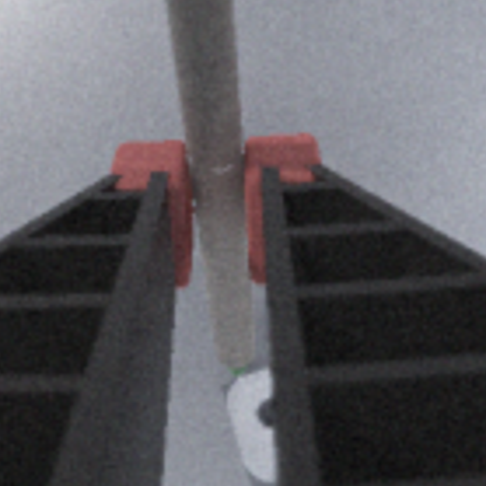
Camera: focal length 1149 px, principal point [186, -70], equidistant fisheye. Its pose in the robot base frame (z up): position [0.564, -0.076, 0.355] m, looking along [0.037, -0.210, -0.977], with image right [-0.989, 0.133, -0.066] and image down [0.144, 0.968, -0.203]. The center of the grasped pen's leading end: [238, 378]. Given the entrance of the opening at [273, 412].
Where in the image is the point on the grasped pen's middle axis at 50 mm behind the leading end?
[226, 266]
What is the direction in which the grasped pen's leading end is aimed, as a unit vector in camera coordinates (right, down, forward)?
[0.07, 0.68, 0.73]
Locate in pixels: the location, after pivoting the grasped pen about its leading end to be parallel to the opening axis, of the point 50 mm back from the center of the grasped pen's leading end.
[200, 340]
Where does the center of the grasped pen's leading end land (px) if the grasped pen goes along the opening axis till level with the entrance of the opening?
[273, 412]
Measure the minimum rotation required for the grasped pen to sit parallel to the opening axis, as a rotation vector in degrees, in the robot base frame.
[-13, 6, 3]
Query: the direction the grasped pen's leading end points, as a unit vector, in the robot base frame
[0.05, 0.51, -0.86]
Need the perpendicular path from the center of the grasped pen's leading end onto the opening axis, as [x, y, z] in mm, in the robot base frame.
[-0.1, 0.0, 0.0]
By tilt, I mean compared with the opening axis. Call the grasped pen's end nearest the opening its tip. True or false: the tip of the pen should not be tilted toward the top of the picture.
False
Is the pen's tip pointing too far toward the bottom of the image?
Yes
